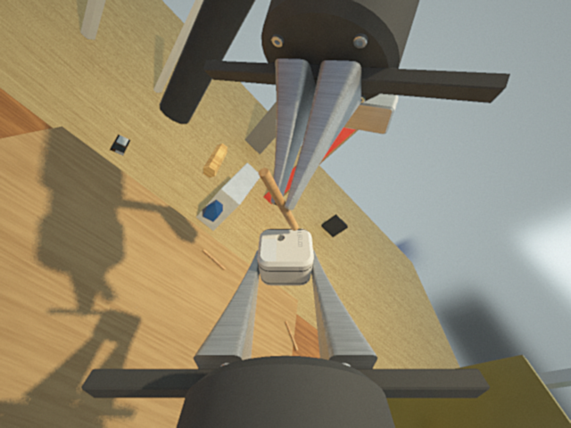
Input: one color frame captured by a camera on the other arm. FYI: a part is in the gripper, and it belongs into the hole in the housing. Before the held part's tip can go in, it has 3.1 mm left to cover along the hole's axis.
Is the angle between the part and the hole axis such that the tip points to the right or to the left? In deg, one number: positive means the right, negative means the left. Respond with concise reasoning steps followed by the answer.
Tip at (294, 227)
30 mm back along its center line: (276, 195)
If it were straight, that would be at (296, 182)
The difference has a component of 19.7 px to the left
At about 2.25 px/mm, that's 19.7 / 2.25 = 8.8 mm
Its rear end leans asin(8.8 / 30) = 17° that way, so its tip points to the right
So: 17

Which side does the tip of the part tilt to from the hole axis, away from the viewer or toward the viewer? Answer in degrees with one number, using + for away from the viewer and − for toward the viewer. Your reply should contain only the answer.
14

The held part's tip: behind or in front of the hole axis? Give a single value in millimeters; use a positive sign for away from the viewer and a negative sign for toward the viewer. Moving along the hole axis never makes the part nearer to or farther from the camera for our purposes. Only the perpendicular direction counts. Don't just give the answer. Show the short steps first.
Tip at (294, 227), hole at (280, 237)
Gap along the axis ≈ 3.1 mm
Pushed straight in, it lands at (294, 231)
Its miss has a component of 6.5 px away from the viewer
Scale that way ≈ 1.38 px/mm
Offset = 6.5 / 1.38 = 4.7 mm
So: 4.7

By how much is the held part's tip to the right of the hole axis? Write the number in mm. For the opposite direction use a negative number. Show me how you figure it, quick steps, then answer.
Tip at (294, 227), hole at (280, 237)
Gap along the axis ≈ 3.1 mm
Pushed straight in, it lands at (294, 231)
Its miss has a component of 14.2 px to the right
Scale that way ≈ 1.81 px/mm
Offset = 14.2 / 1.81 = 7.8 mm
So: 7.8

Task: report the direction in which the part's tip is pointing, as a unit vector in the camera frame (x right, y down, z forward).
[0.30, 0.51, 0.81]

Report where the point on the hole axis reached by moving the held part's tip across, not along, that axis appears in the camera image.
(280, 233)

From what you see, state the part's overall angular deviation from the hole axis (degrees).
22
